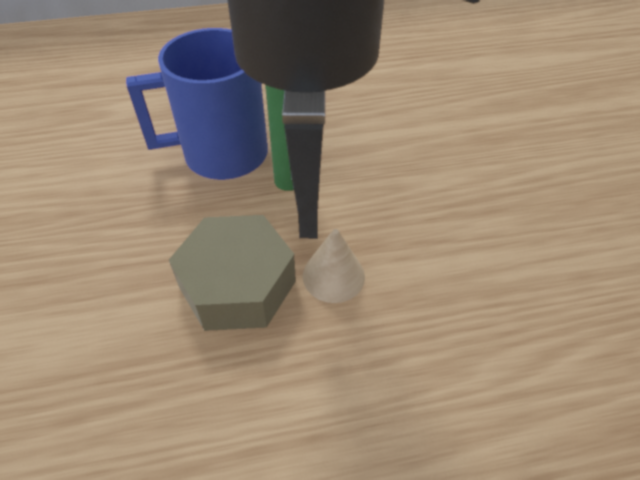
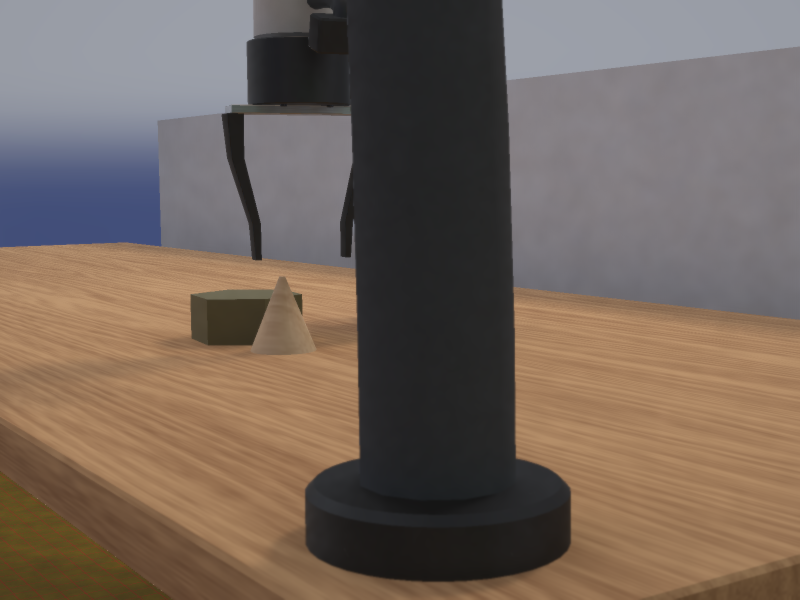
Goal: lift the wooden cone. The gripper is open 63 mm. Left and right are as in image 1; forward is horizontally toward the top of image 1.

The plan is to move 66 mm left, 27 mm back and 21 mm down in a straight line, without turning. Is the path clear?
Yes.
